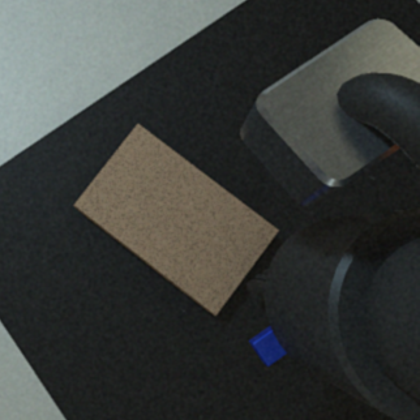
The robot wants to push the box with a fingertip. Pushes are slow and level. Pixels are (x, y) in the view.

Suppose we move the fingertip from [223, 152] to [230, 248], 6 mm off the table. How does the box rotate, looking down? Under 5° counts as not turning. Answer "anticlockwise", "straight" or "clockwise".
clockwise

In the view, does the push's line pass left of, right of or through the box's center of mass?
Right of it

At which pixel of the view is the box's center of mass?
[173, 218]

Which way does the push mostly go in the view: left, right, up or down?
down
